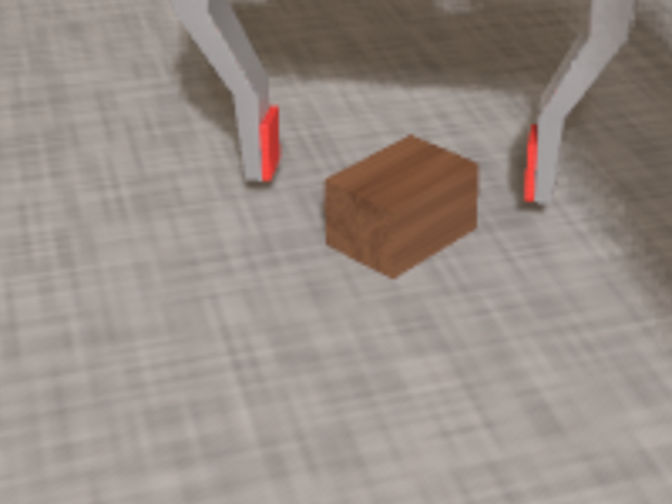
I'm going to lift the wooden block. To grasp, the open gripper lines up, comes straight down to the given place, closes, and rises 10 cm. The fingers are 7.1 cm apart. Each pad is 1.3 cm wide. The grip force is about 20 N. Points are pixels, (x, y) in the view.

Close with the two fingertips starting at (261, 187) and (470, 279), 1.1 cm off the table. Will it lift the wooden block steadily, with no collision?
Yes.
